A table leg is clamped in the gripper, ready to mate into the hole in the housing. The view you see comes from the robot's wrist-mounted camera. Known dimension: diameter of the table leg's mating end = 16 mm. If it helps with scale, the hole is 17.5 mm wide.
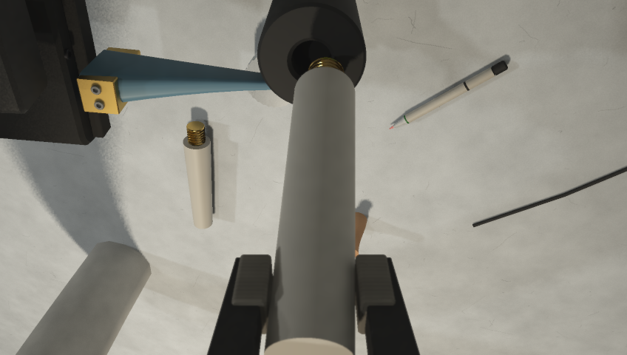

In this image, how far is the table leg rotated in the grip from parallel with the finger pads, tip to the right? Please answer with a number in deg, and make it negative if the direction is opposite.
3
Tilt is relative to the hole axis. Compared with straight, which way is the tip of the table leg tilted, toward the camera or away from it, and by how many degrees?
Toward the camera, 5°
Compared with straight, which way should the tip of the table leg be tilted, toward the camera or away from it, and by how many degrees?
Away from the camera, 5°
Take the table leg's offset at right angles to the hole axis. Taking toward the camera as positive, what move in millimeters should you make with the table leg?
3.9 mm
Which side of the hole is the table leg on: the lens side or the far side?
the far side
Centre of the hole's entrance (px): [311, 62]
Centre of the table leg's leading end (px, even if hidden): [325, 73]
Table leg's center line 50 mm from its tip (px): [321, 146]
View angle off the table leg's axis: 29°
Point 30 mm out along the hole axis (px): [310, 94]
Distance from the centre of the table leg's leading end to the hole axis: 7.3 mm
